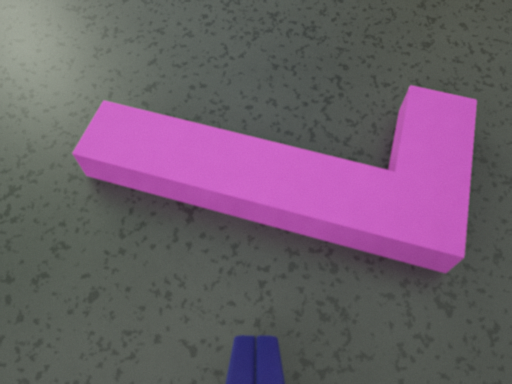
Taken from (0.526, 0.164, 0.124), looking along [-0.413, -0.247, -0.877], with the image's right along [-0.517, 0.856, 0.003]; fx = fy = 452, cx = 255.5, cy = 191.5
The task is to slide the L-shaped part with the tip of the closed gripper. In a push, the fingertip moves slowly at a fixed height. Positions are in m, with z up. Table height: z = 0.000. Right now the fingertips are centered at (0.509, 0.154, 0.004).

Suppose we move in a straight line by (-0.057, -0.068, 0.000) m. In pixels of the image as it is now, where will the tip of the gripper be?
(171, 94)

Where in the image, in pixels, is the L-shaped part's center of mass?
(305, 173)

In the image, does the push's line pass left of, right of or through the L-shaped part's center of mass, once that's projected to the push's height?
Left of it

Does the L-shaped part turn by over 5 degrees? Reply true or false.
true
